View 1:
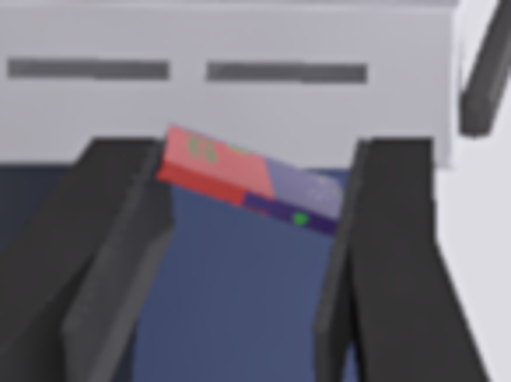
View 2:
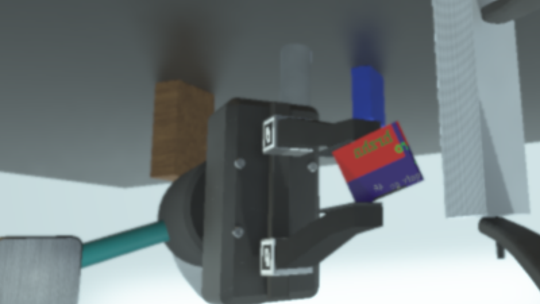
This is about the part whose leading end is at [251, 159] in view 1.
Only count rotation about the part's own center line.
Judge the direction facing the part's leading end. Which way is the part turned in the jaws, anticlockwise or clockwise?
Anticlockwise

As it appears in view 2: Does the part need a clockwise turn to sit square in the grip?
Yes

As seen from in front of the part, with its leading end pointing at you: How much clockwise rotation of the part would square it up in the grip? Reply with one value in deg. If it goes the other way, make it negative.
20.6

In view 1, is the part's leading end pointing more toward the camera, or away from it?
Away

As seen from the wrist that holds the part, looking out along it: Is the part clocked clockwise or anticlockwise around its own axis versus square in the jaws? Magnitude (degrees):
Clockwise, 20.6 degrees
